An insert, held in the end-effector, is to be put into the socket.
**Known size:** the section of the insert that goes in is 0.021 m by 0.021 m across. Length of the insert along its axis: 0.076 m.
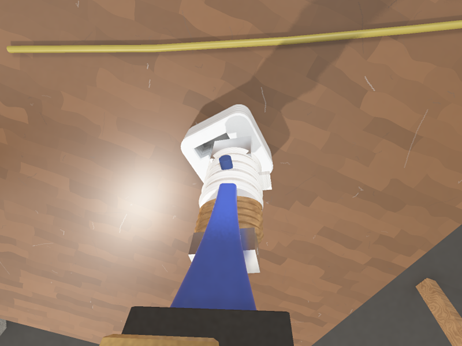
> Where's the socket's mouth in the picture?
[219, 156]
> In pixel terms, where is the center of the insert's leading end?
[236, 153]
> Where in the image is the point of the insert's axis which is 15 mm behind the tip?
[234, 167]
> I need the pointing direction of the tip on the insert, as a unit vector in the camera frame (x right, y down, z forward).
[0.07, -0.57, 0.82]
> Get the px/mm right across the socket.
1.6
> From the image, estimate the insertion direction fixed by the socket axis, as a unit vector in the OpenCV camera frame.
[0.06, -0.52, 0.85]
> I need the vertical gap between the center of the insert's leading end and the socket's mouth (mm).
7.5
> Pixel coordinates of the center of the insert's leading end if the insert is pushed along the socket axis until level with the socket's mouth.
[236, 147]
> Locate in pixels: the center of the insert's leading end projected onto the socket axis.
[217, 161]
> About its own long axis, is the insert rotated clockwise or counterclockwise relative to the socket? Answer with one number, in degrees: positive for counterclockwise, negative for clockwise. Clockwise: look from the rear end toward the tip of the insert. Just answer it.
-17
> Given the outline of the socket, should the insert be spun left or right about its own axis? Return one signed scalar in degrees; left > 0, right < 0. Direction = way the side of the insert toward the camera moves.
17
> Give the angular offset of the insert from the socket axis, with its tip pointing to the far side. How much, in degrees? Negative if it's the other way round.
-4
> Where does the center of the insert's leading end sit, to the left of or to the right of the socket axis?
Right
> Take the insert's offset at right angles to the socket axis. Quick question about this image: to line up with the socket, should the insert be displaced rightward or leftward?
It should be displaced leftward.
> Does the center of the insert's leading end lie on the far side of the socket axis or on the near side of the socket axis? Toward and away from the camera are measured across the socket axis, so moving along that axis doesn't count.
Near side
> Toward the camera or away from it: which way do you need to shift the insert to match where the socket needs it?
Away
